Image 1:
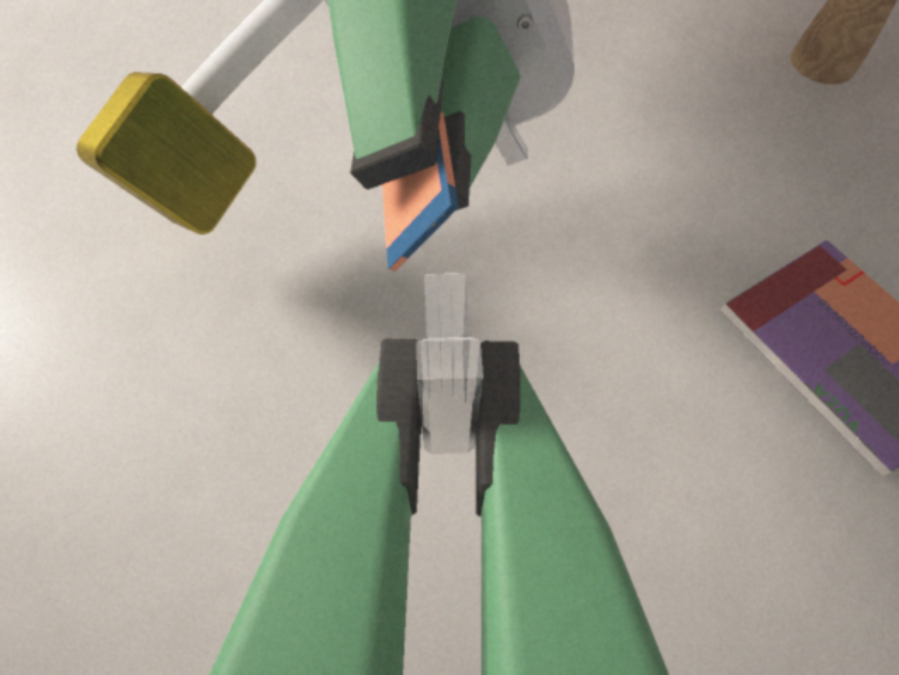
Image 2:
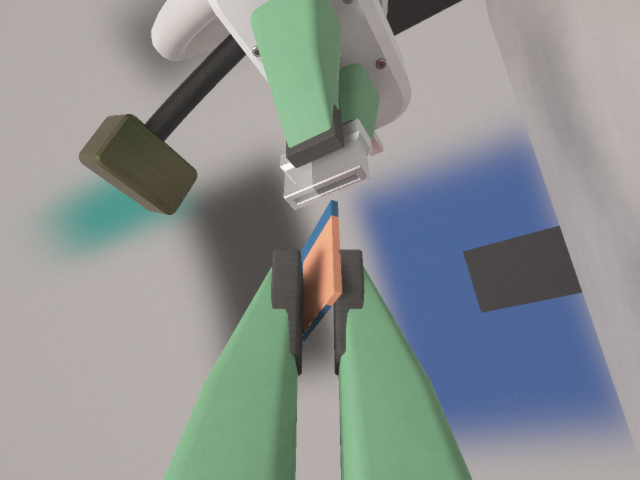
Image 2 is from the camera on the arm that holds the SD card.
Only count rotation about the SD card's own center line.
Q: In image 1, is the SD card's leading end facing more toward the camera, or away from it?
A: toward

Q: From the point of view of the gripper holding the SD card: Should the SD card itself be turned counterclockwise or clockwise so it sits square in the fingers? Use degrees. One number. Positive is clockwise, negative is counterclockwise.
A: -23

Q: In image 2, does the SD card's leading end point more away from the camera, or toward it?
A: away
